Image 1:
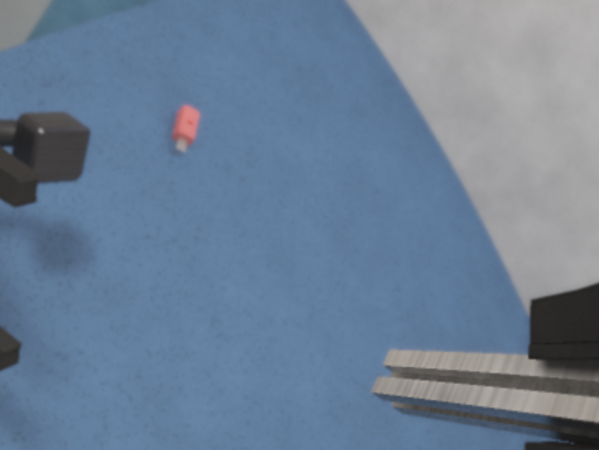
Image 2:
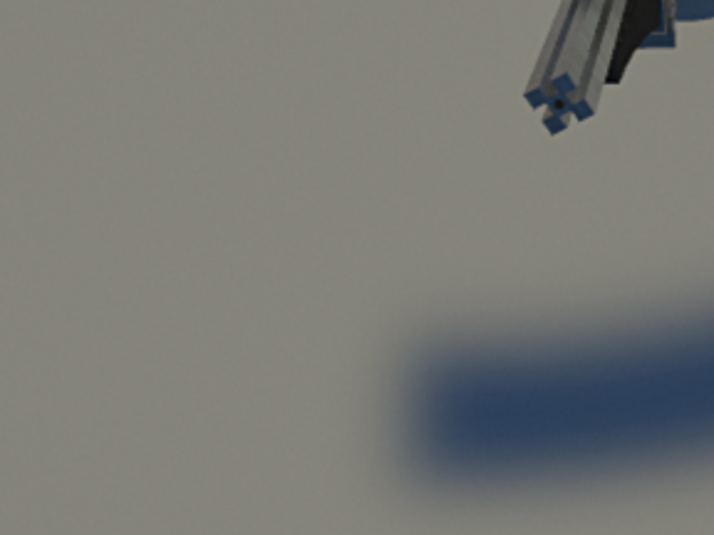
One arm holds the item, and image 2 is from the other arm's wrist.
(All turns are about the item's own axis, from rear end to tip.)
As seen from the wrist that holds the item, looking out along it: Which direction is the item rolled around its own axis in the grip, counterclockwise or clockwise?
clockwise
